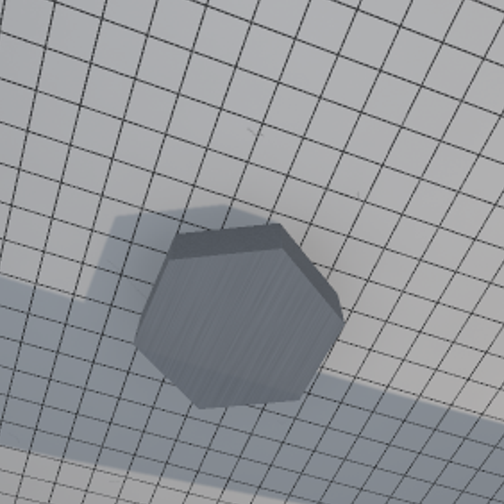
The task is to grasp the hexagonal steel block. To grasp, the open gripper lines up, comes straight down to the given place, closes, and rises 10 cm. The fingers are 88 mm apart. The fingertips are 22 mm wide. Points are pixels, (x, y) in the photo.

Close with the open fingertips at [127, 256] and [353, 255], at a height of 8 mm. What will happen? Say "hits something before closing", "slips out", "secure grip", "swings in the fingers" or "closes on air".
slips out
